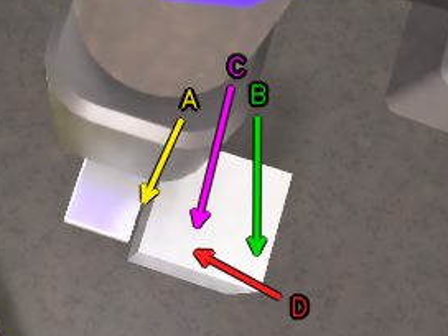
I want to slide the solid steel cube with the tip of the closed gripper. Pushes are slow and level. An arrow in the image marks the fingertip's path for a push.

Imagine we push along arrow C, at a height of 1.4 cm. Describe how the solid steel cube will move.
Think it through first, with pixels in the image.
The push goes from (230, 88) to (197, 225).
In the image, it goes mostly down.
The center of mass is at (202, 220). Projected to the push's height, it's at (197, 223).
The push's line passes through the center of mass.
Pushing down, through the center of mass, slides it with almost no turn.
Answer: It slides along with almost no turn.
